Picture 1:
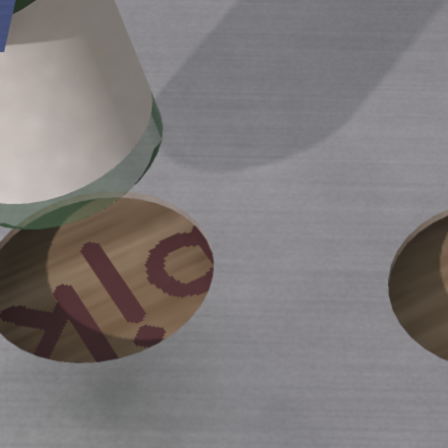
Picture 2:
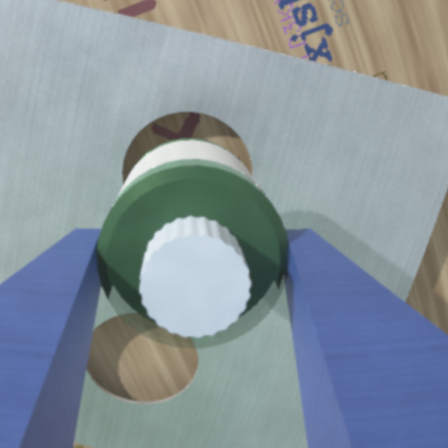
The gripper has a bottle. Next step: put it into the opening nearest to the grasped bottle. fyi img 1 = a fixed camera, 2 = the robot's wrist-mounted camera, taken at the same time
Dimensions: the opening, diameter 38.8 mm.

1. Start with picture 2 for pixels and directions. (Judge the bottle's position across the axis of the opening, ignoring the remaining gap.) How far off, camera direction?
1.5 mm too close to the camera.

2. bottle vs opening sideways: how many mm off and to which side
0.8 mm, right

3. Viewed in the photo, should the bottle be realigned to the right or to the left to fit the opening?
Left

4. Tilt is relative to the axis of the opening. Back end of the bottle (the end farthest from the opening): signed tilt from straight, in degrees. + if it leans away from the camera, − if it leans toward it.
-9°

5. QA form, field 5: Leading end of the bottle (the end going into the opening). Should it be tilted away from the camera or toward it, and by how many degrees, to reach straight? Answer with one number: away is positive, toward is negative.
-9°
